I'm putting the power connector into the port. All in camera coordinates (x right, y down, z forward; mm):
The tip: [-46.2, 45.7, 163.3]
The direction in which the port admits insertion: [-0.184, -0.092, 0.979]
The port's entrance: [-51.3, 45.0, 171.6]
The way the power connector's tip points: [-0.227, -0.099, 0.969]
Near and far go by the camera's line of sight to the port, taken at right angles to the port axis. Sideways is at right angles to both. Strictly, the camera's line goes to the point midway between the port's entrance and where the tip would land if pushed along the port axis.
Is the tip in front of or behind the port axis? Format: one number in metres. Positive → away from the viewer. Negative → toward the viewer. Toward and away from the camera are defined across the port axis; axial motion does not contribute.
-0.0011

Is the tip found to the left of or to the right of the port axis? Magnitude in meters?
Right, 0.0033 m

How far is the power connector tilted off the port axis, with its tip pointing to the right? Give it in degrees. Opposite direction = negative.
-3
